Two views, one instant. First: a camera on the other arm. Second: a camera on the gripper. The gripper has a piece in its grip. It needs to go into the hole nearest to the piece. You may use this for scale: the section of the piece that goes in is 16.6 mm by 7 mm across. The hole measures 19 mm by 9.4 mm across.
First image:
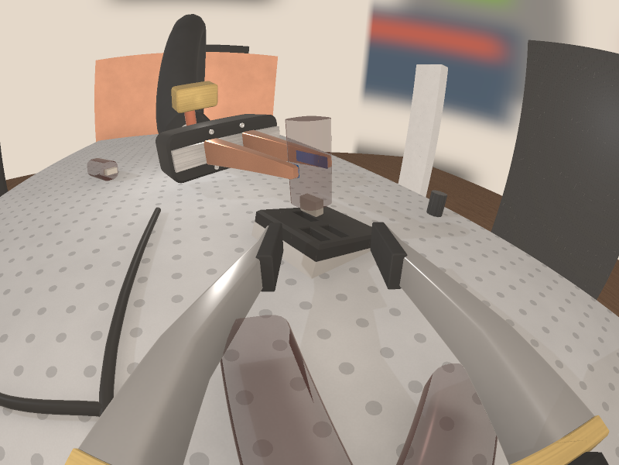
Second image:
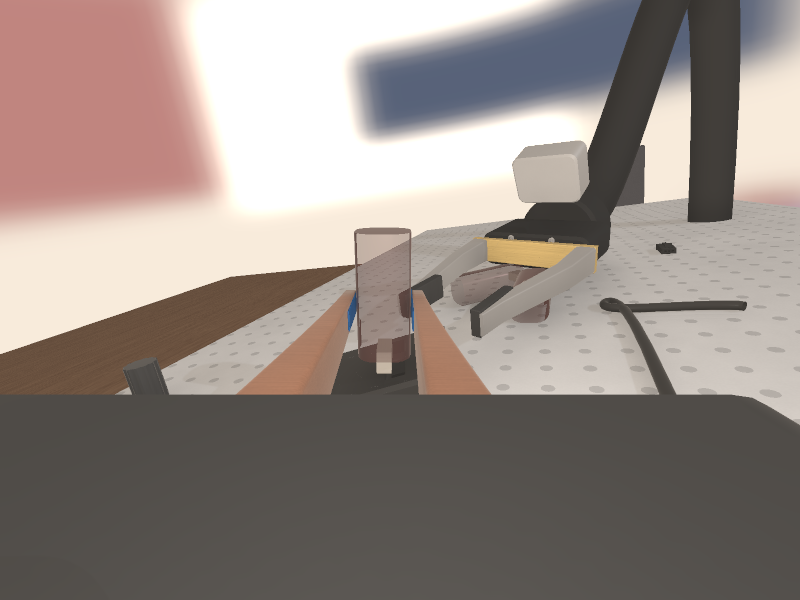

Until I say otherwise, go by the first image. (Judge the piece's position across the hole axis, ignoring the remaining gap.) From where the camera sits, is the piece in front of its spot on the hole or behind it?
behind
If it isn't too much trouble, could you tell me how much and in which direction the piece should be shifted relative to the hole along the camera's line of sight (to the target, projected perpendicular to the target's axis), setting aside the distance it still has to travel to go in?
3.4 mm toward the camera
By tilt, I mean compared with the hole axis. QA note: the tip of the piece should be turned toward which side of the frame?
Left
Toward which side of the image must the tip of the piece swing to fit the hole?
Left
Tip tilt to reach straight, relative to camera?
11° toward the camera.
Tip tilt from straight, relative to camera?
11° away from the camera.
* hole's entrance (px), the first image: (306, 215)
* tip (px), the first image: (311, 212)
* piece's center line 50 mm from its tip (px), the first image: (309, 142)
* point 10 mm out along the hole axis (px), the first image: (309, 202)
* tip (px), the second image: (384, 365)
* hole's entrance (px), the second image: (395, 367)
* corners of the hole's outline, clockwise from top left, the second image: (387, 362), (404, 357), (404, 373), (385, 379)
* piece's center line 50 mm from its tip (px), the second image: (383, 266)
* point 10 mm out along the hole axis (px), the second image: (389, 349)
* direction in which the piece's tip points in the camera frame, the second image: [0.00, 0.96, 0.29]
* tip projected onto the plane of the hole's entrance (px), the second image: (386, 370)
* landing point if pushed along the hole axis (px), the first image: (311, 215)
